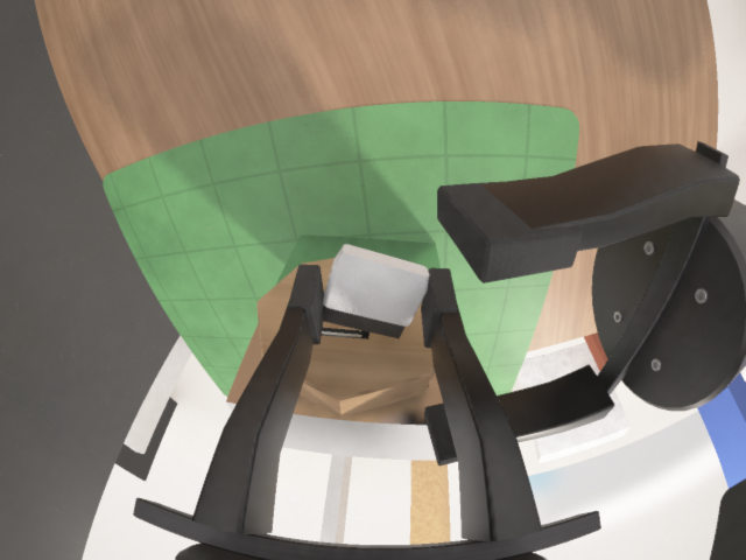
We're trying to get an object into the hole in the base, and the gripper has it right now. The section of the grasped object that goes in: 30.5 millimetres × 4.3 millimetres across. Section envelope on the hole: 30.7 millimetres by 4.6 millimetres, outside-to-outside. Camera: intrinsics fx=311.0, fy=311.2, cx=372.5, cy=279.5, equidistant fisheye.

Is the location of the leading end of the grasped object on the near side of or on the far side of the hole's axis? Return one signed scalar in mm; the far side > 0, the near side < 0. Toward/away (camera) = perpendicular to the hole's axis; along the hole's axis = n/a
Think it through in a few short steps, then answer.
Leading end at x=360, y=326, hole at x=332, y=332
Gap along the axis ≈ 10.7 mm
Pushed straight in, it lands at x=360, y=345
Its miss has a component of 13.8 px to the near side
Scale that way ≈ 1.84 px/mm
Offset = 13.8 / 1.84 = 7.5 mm
So: -7.5
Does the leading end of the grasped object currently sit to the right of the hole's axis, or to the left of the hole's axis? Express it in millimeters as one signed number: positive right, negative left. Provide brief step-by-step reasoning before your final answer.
Leading end at x=360, y=326, hole at x=332, y=332
Gap along the axis ≈ 10.7 mm
Pushed straight in, it lands at x=360, y=345
Its miss has a component of 27.7 px right
Scale that way ≈ 2.47 px/mm
Offset = 27.7 / 2.47 = 11.2 mm
So: 11.2
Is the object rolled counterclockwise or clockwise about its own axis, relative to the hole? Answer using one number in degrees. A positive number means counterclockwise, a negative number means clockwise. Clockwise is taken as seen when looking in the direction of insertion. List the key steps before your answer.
Across its leading end, its midline runs from x=320, y=317 to x=398, y=335
Matched to the hole, that would run from x=321, y=315 to x=398, y=337
So it's rolled about 4° counterclockwise
So: 4
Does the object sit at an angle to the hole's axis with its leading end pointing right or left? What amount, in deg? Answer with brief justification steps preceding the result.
Leading end at x=360, y=326
20 mm back along its center line: x=377, y=284
If it were straight, that would be at x=361, y=285
The difference has a component of 16.6 px right
At about 2.98 px/mm, that's 16.6 / 2.98 = 5.6 mm
Its back end leans asin(5.6 / 20) = 16° that way, so its leading end points left
So: Left, 16°
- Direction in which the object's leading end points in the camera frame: [-0.31, 0.81, 0.50]
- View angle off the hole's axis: 43°
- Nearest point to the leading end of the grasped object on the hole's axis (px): x=330, y=313
